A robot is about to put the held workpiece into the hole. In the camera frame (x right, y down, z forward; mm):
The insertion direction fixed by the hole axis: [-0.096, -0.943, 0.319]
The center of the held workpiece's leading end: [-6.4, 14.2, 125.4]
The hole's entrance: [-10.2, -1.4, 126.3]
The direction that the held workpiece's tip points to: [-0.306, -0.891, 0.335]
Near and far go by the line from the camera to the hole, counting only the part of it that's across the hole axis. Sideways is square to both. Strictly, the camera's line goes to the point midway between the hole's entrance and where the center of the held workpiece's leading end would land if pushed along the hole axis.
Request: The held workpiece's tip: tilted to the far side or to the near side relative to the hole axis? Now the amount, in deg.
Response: 2.4 deg to the far side

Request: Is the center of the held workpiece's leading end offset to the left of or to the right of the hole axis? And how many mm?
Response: 2.5 mm right

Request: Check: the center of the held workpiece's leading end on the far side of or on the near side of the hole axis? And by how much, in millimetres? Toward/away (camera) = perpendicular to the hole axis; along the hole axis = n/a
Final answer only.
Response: 4.1 mm to the far side

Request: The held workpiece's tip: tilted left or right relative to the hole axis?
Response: Left
